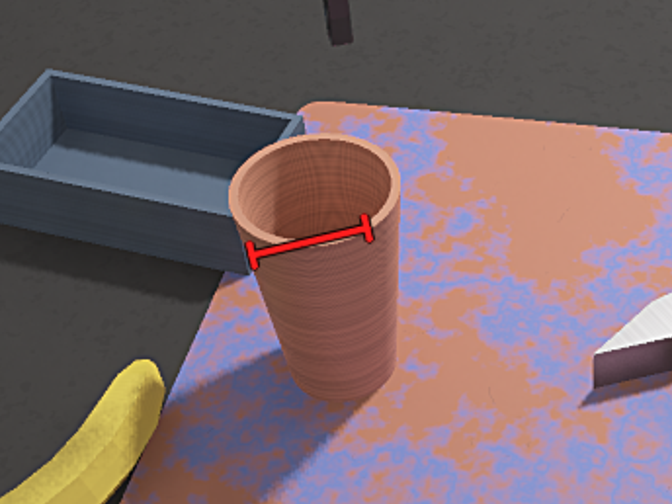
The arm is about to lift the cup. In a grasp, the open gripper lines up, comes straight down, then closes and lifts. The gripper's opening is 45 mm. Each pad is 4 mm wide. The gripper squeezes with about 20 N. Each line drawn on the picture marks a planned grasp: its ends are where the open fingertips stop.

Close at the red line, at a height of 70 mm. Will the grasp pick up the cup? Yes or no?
No
